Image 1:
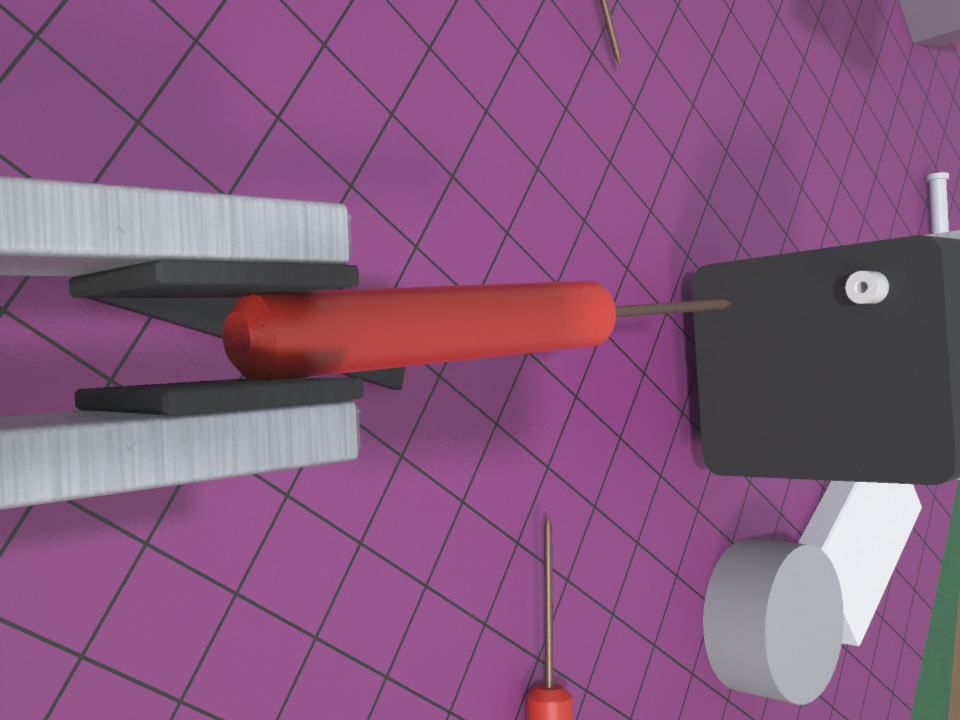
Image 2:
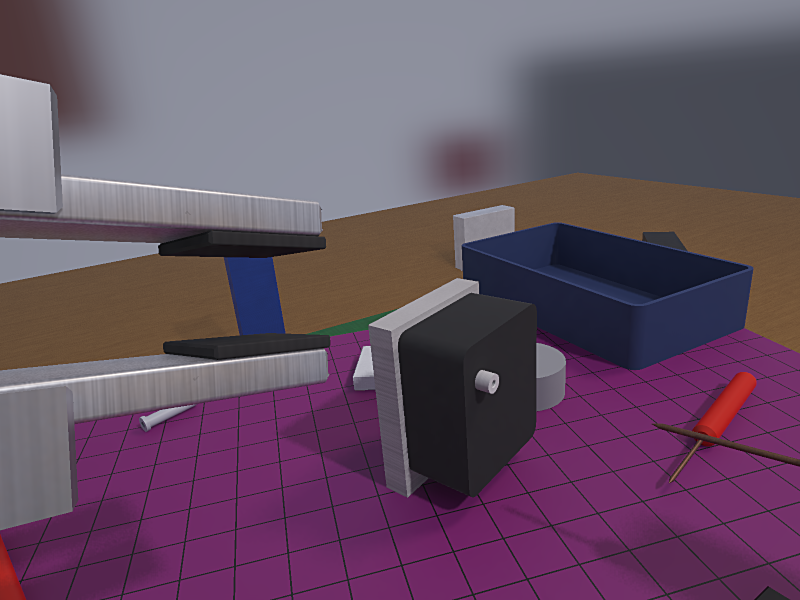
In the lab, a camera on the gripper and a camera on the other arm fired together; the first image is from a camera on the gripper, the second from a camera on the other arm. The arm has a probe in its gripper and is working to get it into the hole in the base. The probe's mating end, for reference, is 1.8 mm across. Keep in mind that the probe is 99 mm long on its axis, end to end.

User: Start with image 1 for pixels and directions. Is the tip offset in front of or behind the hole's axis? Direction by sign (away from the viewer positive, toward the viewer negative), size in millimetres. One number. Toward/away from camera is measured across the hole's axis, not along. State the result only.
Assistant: -0.2

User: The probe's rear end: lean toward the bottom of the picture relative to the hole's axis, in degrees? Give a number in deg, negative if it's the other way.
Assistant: +2.0

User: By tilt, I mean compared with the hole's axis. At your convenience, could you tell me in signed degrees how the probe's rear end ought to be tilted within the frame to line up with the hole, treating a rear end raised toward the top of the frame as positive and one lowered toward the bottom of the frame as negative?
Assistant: +2.0°

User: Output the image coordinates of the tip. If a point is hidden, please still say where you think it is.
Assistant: [730, 303]

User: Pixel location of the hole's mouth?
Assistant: [861, 287]

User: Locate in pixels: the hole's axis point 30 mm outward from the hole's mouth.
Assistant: [790, 286]

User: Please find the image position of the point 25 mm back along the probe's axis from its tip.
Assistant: [646, 309]

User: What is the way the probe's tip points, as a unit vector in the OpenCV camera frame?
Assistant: [0.73, -0.08, 0.68]

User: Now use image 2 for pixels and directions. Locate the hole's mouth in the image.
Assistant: [493, 383]

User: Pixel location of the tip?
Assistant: [651, 423]

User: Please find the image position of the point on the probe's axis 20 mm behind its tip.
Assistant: [728, 444]

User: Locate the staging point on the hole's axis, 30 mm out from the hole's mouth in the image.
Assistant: [577, 408]

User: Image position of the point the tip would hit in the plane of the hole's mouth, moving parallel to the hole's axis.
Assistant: [498, 380]

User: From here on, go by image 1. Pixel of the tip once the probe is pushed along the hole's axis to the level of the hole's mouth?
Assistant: [861, 302]

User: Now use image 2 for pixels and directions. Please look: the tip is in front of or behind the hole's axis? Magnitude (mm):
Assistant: behind, 2.8 mm
